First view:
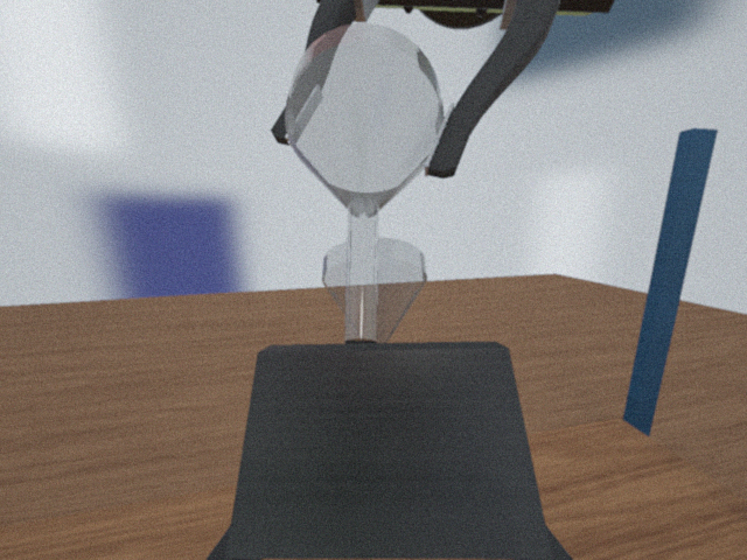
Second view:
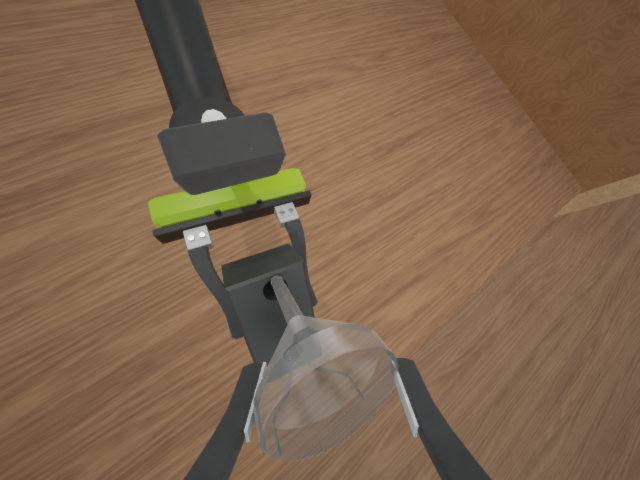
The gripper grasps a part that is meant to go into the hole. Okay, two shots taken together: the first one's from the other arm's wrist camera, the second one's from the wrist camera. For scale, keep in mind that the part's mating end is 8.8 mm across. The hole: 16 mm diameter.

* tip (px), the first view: (360,342)
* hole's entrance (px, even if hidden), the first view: (370,351)
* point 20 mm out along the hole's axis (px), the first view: (369,275)
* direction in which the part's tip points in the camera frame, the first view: [0.00, 0.89, -0.45]
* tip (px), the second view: (276,280)
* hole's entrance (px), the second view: (275,289)
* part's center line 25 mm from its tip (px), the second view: (288,305)
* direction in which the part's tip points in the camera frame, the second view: [-0.41, -0.39, 0.82]
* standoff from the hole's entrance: 0.9 mm
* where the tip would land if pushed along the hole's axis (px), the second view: (276,279)
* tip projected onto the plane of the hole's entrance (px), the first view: (360,346)

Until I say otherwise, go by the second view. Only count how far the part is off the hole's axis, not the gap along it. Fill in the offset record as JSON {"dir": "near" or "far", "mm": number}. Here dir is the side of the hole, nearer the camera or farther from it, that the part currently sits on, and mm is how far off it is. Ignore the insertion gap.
{"dir": "near", "mm": 6.3}

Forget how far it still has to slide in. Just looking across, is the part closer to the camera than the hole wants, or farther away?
closer

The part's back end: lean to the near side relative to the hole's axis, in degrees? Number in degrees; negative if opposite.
-3

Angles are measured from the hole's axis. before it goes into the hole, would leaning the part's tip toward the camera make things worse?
yes
